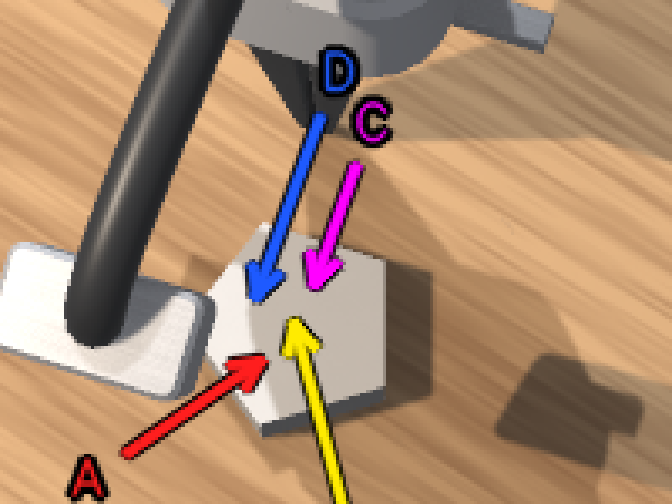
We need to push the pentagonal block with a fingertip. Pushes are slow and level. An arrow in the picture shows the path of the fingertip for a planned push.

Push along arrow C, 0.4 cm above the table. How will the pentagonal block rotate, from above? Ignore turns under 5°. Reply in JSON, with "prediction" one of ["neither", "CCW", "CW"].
{"prediction": "neither"}
